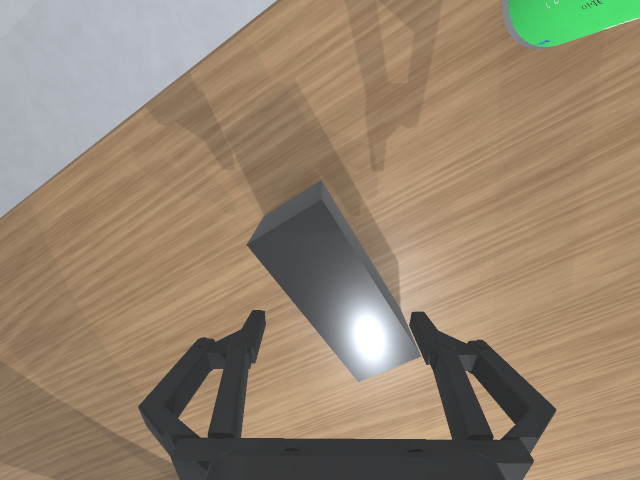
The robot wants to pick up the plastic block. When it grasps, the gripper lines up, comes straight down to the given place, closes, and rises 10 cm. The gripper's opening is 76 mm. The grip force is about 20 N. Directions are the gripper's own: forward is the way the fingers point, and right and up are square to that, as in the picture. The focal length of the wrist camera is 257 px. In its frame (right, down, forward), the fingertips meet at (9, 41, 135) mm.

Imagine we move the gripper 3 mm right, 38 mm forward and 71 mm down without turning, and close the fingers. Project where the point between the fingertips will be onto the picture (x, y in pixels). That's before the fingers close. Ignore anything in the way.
(335, 357)

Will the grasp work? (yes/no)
no
